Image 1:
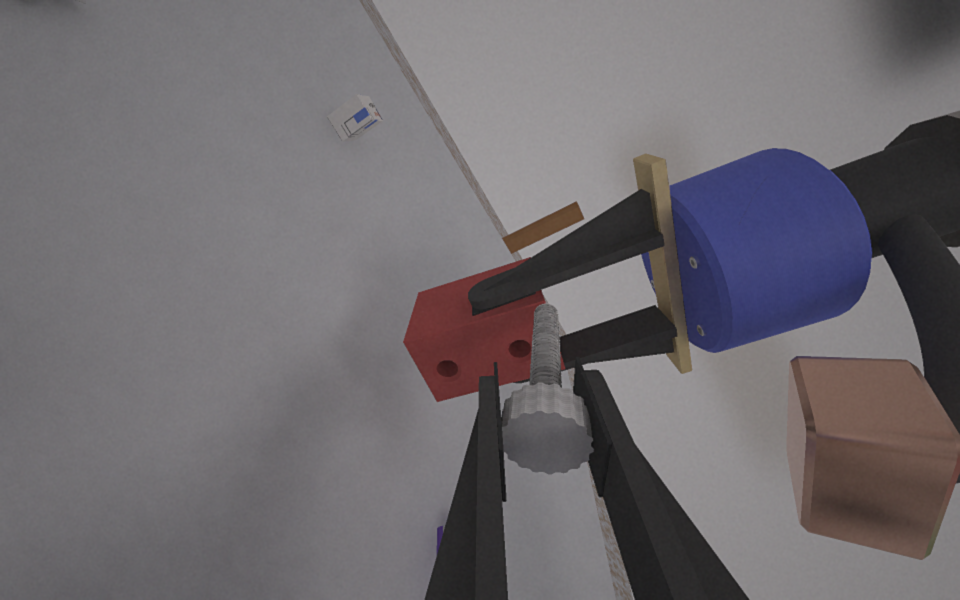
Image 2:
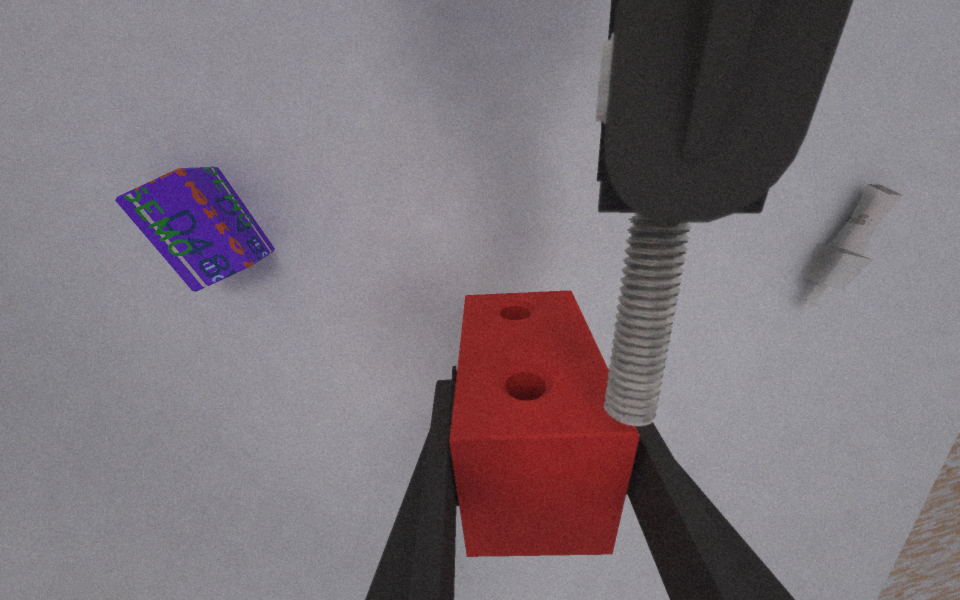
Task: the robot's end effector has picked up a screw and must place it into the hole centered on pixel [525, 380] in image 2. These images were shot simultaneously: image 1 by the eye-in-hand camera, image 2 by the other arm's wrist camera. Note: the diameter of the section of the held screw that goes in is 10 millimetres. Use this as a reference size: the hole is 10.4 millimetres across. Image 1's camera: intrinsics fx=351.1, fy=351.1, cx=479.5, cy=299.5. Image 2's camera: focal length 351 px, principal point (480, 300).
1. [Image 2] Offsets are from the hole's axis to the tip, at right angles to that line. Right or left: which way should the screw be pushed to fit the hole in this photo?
It should be pushed to the left.
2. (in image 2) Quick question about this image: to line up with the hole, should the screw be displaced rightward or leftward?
It should be displaced leftward.
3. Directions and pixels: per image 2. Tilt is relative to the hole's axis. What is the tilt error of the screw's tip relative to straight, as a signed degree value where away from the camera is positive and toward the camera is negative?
-9.8°
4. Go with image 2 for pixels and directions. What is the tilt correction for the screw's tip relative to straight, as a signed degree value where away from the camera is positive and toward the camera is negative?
+9.8°
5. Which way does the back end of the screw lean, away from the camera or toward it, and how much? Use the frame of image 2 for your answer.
Away from the camera, 9.8 degrees.
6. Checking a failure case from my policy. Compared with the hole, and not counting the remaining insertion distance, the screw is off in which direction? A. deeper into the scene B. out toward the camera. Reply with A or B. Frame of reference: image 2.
B
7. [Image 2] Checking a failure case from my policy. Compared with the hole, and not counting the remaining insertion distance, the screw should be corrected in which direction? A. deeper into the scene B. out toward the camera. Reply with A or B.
A
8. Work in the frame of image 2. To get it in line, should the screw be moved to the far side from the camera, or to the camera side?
To the far side from the camera, 10.3 mm.
